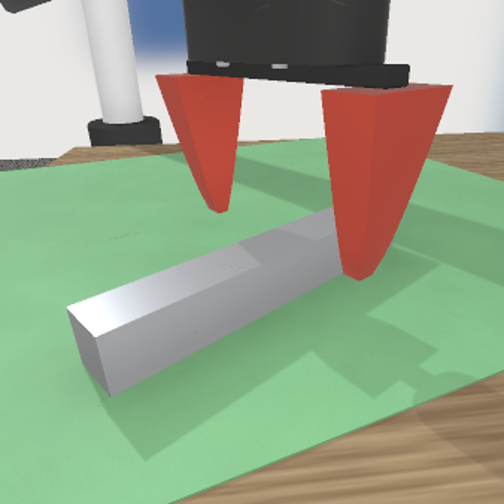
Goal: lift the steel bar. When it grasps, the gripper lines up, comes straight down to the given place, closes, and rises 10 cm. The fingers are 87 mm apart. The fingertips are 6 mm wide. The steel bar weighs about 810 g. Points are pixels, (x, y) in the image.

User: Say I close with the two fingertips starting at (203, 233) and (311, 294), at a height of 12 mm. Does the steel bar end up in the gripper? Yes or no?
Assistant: Yes
